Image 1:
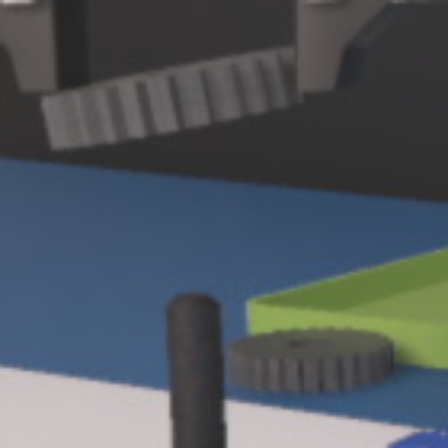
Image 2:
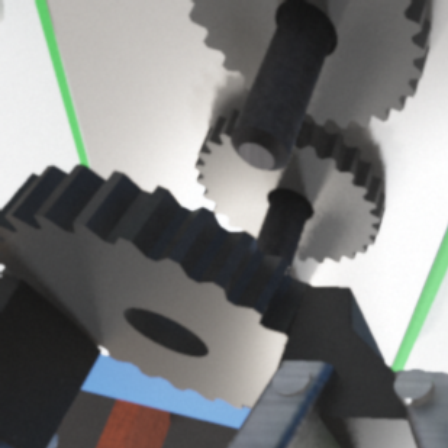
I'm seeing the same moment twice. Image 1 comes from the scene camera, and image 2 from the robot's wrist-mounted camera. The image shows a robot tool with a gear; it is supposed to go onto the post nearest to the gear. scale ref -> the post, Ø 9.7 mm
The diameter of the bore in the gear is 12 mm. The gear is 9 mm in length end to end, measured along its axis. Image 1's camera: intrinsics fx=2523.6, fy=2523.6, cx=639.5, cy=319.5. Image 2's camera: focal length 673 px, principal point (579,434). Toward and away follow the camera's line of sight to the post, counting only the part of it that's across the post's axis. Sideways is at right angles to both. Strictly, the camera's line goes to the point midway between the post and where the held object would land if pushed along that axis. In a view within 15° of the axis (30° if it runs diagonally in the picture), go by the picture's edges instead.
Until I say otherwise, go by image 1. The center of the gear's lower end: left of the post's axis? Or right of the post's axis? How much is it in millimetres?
0.5 mm right

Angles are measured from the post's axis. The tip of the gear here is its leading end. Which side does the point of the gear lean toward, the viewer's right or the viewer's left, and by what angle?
The viewer's right, 9°

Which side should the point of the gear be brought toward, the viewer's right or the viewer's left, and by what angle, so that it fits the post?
The viewer's left, 9°

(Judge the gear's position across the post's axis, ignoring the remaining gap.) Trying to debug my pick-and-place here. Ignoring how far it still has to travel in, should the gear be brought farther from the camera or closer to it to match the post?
Closer

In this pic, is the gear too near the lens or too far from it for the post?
Too far

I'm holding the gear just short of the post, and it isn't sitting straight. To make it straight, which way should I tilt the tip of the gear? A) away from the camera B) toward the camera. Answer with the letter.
A

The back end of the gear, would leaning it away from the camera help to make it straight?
No
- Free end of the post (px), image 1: (192,295)
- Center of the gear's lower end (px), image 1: (186,121)
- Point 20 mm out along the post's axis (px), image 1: (186,181)
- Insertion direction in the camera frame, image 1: [0.01, 0.98, 0.19]
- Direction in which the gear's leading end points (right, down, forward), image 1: [0.19, 0.97, 0.16]
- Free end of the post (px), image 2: (256,156)
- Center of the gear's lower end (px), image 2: (196,287)
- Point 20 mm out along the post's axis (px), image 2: (222,244)
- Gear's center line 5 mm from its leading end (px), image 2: (180,313)
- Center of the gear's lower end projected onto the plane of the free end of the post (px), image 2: (251,148)
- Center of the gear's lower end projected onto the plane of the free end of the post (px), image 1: (195,293)
